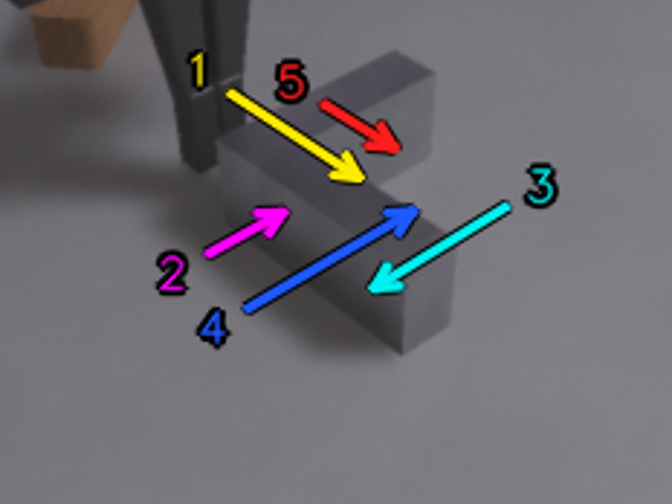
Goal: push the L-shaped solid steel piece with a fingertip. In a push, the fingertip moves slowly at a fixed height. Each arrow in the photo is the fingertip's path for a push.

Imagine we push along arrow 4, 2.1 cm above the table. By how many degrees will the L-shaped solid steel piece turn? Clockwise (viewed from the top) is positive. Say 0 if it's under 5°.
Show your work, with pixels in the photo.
The push goes from [247, 308] to [412, 211].
In the photo, it goes mostly right.
The center of mass is at [340, 191]. Projected to the push's height, it's at [339, 176].
The push's line passes below the center of mass.
Pushing right, below the center of mass, turns it counterclockwise.
Answer: -36
